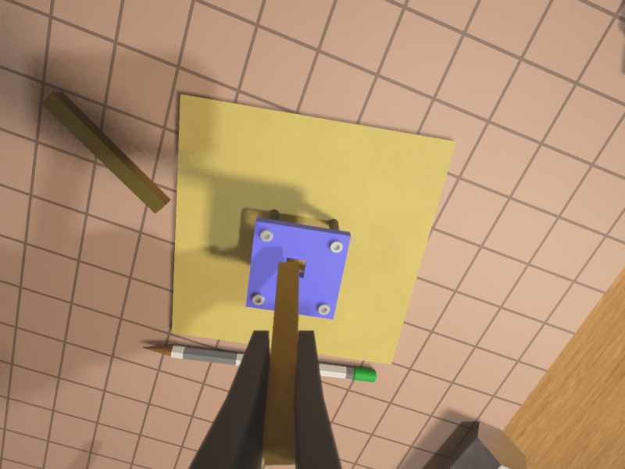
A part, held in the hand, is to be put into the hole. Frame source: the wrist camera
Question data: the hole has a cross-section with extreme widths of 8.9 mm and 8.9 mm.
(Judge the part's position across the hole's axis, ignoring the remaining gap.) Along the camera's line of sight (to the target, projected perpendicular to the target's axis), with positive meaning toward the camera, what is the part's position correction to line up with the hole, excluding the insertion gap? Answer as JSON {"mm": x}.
{"mm": -9}

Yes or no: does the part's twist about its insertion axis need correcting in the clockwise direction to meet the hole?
Yes

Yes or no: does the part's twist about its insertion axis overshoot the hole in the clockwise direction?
No

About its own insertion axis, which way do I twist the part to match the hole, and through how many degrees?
Clockwise, through 9 degrees.

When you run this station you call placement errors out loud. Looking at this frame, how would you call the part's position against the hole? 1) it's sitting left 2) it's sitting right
1

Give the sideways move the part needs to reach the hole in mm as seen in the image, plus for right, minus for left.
+2 mm

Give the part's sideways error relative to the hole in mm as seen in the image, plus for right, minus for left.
-2 mm

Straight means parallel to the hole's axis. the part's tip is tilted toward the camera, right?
yes

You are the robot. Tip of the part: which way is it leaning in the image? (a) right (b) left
b

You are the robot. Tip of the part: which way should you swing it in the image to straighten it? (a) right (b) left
a

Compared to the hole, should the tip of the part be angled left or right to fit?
Right.
